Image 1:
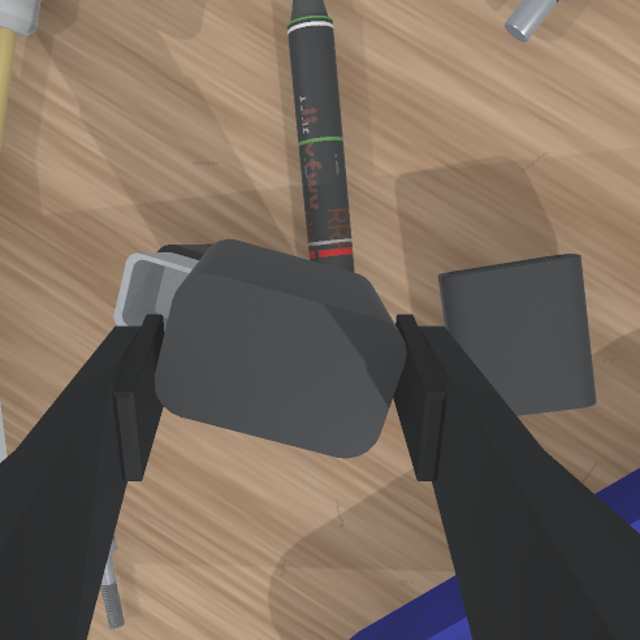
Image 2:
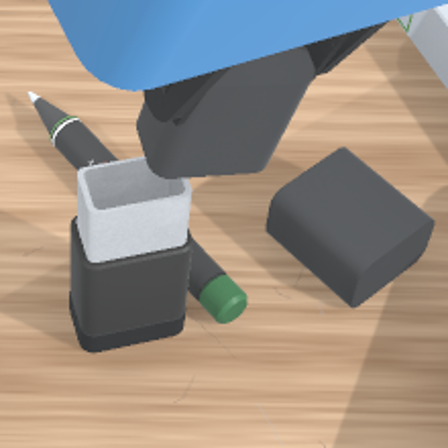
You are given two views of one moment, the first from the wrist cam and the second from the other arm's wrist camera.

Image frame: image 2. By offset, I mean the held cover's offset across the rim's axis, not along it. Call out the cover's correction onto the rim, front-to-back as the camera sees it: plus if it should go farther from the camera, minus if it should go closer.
-9.6 mm
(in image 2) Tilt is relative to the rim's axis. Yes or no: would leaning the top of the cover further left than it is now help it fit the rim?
yes
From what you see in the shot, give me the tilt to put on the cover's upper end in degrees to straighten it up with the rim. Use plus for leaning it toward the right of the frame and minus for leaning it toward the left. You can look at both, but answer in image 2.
-12°
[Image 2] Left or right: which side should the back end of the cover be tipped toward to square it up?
Left
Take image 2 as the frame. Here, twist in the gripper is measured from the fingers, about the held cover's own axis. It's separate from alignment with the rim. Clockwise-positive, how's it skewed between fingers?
+15°
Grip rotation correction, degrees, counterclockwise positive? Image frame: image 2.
+15°
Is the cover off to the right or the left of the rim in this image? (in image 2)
The right
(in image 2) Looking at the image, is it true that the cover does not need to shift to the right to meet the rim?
Yes
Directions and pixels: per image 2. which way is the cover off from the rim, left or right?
right
